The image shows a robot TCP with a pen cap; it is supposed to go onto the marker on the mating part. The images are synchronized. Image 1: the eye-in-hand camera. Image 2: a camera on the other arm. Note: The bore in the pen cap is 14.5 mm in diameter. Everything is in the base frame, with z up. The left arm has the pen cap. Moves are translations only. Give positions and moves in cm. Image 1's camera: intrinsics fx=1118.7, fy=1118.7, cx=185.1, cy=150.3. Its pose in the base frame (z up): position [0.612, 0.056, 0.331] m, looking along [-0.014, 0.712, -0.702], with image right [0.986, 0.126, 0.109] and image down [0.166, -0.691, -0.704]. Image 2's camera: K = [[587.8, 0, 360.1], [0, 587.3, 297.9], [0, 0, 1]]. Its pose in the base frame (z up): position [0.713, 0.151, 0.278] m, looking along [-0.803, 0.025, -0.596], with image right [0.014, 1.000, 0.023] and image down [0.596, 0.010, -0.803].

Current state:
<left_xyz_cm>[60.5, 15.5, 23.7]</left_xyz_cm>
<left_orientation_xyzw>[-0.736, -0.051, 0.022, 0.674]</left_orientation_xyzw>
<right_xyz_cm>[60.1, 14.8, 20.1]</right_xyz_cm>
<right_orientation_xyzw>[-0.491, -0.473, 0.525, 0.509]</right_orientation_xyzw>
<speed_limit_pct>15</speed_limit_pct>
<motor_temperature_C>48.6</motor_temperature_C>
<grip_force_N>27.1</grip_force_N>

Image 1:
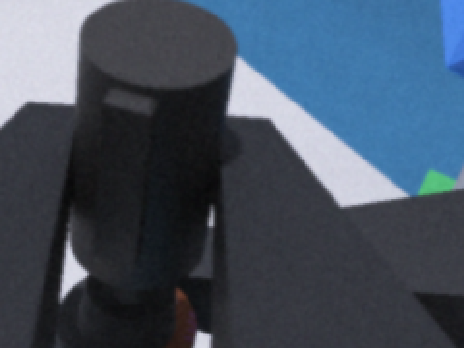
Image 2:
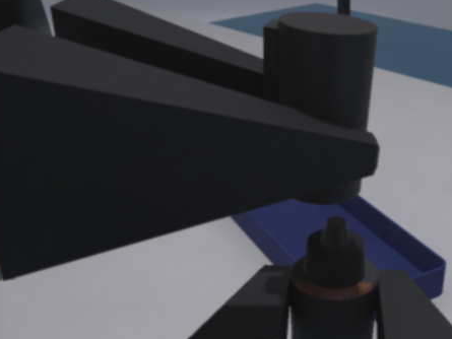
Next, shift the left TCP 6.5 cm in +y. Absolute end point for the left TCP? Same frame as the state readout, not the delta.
[60.5, 22.0, 23.7]
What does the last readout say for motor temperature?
48.6 C
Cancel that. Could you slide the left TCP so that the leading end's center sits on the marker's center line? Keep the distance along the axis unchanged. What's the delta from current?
[0.0, 0.4, 0.0]
